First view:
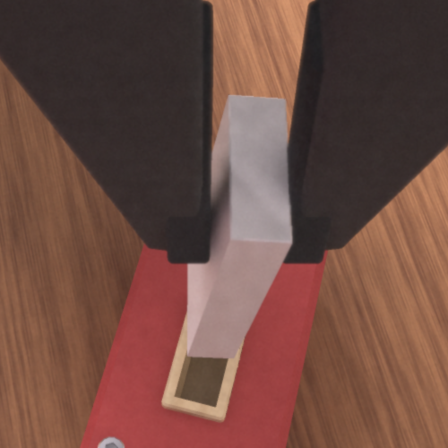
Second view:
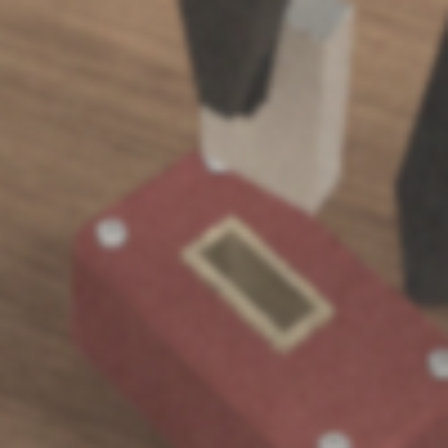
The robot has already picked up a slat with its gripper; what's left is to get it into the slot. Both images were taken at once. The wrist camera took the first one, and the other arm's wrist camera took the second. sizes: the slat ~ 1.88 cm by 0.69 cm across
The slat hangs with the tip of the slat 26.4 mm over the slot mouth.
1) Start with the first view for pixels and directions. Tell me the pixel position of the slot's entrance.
(208, 350)

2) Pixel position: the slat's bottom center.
(210, 297)

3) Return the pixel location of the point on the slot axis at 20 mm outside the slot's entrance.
(214, 305)

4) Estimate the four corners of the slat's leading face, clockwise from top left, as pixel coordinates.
(187, 239), (232, 242), (233, 359), (186, 357)

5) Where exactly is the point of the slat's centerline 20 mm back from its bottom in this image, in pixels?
(230, 242)

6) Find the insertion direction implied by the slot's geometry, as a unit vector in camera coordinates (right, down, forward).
[-0.03, 0.47, 0.88]

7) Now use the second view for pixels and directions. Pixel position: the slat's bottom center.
(269, 167)

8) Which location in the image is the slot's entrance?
(257, 280)

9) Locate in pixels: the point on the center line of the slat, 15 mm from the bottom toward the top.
(272, 107)

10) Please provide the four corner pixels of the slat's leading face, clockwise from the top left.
(227, 121), (338, 180), (312, 214), (201, 154)

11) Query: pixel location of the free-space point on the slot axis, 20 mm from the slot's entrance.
(270, 202)

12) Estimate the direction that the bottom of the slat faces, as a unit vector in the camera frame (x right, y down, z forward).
[0.07, 0.55, 0.83]

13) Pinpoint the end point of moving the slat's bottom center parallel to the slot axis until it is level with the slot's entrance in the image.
(252, 271)

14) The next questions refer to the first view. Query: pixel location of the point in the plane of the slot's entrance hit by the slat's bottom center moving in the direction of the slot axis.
(203, 357)

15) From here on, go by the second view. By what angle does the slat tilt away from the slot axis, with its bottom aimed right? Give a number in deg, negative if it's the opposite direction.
+3.6

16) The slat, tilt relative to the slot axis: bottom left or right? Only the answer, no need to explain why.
Right

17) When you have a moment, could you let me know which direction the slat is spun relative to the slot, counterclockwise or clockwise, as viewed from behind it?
Counterclockwise

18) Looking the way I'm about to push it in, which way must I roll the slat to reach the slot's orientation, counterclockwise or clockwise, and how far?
Clockwise, 14.3°.

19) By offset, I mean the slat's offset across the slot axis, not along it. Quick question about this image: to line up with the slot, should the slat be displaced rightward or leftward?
It should be displaced rightward.

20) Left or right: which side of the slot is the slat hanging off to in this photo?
left

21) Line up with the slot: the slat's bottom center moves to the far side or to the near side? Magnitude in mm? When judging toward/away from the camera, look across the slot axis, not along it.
1.4 mm to the near side

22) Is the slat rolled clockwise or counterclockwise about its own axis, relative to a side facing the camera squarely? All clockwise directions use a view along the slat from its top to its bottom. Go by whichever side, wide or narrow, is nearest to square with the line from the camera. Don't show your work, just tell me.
Clockwise

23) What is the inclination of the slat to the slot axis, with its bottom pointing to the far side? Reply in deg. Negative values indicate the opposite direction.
+4.3

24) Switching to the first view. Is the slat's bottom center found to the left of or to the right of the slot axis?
Left

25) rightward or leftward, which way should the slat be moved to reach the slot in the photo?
rightward

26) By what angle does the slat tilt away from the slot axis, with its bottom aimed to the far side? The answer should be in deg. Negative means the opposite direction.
+0.8

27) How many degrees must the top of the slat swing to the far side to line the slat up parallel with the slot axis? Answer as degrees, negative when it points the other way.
+0.8
